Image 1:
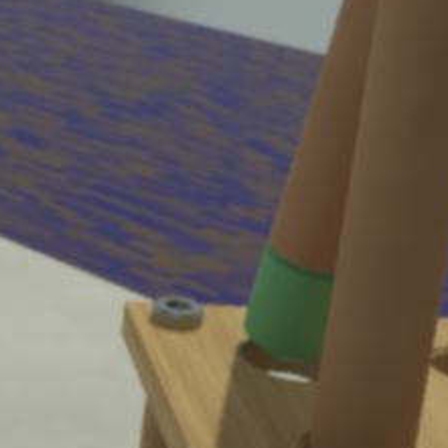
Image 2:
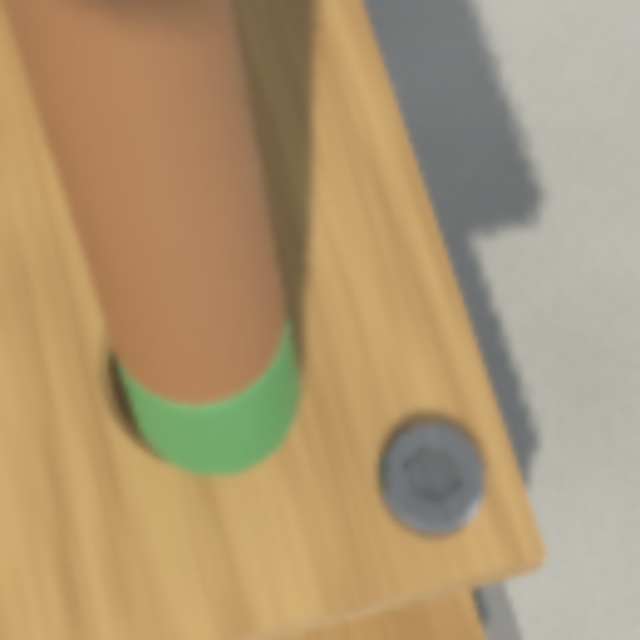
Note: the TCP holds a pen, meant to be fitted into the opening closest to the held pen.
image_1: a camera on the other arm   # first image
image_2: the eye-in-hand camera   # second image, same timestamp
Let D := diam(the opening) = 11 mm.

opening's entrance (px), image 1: (292, 358)
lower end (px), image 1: (282, 342)
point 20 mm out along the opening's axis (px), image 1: (317, 193)
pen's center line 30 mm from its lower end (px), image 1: (357, 109)
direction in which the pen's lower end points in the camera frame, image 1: [-0.25, 0.93, 0.29]
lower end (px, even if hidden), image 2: (216, 395)
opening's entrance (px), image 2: (197, 363)
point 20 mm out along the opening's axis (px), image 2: (208, 260)
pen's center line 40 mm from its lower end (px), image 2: (138, 81)
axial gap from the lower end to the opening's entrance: 0.9 mm
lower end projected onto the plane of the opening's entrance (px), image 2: (216, 399)
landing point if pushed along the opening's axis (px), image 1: (281, 349)
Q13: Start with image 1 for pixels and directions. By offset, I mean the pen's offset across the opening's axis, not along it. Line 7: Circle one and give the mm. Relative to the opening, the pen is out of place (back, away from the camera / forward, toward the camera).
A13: Back, away from the camera, 2.0 mm
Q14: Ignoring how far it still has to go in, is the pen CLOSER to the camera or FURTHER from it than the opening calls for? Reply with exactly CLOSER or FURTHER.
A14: FURTHER
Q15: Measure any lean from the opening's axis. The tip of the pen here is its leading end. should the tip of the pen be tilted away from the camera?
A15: no
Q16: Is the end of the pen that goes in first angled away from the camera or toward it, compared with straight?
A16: away
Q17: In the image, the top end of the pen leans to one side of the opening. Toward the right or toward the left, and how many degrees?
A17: Toward the right, 8°
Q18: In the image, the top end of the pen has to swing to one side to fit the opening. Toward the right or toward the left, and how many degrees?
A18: Toward the left, 8°
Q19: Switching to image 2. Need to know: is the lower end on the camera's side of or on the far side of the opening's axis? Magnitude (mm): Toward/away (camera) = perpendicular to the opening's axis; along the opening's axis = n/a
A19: camera's side, 1.9 mm
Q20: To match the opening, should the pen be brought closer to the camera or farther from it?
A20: Farther
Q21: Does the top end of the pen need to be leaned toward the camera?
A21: Yes
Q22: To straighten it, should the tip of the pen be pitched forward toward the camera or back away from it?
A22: The tip should be pitched back away from the camera.
